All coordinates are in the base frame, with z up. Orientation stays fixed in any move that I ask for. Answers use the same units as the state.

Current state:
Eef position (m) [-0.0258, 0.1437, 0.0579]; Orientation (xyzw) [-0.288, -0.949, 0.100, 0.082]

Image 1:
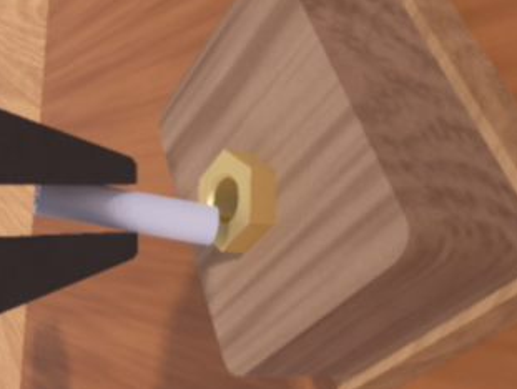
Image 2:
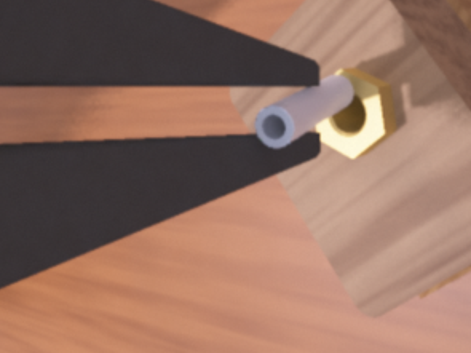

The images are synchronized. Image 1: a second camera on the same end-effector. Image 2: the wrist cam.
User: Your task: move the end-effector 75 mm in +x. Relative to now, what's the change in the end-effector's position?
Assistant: [0.0750, 0.0000, 0.0000]
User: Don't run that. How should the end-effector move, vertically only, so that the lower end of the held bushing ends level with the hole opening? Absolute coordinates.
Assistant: [-0.0258, 0.1437, 0.0556]
